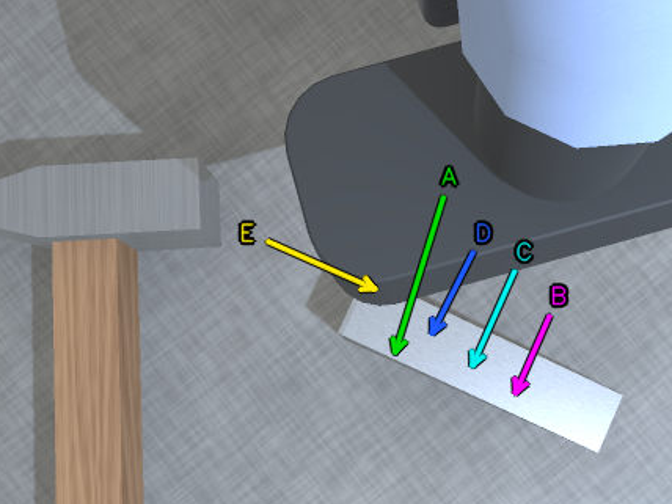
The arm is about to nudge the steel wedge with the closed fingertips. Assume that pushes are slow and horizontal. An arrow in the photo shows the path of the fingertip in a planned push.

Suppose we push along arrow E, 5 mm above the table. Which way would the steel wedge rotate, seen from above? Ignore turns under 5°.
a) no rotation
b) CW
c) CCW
a
